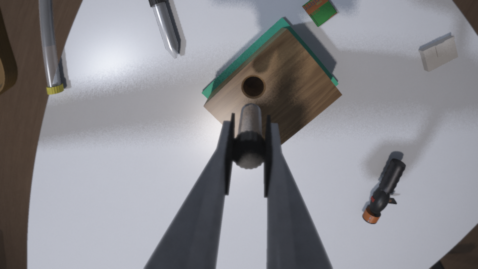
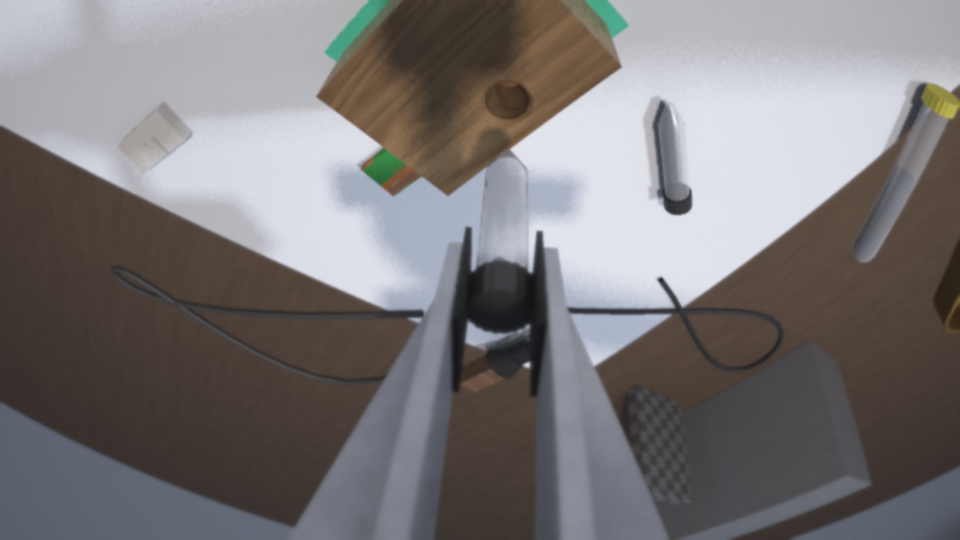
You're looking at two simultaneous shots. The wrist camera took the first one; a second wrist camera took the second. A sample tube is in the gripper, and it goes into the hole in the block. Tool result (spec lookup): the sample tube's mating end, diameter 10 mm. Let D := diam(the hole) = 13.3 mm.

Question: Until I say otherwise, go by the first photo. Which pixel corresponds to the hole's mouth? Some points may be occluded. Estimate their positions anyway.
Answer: (253,87)

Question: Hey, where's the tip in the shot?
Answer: (251,106)

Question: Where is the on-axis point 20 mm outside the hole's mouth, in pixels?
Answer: (253,95)

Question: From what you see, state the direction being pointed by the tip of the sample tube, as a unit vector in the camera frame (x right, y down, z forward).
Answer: [0.08, -0.41, 0.91]

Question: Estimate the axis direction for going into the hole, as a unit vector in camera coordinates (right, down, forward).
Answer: [0.08, -0.38, 0.92]

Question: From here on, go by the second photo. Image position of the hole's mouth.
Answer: (506,102)

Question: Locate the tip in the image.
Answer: (507,153)

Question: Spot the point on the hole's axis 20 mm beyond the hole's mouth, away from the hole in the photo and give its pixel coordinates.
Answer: (504,141)

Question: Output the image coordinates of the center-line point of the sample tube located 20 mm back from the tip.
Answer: (505,205)

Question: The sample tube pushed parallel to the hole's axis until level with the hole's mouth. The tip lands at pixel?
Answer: (510,93)

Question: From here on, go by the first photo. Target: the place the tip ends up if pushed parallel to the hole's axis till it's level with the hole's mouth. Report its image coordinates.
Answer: (251,91)

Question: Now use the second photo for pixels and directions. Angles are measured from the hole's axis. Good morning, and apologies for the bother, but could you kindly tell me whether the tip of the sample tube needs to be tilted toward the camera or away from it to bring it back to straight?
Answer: Toward

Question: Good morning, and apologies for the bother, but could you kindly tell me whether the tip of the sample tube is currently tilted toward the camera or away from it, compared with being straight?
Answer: Away

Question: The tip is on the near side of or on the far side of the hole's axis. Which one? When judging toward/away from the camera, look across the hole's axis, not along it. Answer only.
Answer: near side

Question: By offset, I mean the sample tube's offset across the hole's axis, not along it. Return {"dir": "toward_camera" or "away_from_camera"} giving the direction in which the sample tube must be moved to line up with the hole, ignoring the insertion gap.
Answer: {"dir": "away_from_camera"}

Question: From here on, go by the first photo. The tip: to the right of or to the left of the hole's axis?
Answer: left
